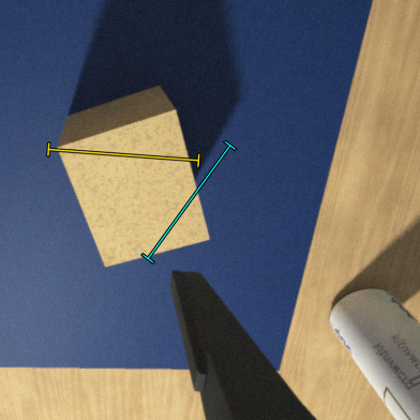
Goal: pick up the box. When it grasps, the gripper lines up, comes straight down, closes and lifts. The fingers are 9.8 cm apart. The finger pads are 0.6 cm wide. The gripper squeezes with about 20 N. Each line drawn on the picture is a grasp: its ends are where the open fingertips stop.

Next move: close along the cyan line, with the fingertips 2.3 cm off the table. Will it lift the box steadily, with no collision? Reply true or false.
false
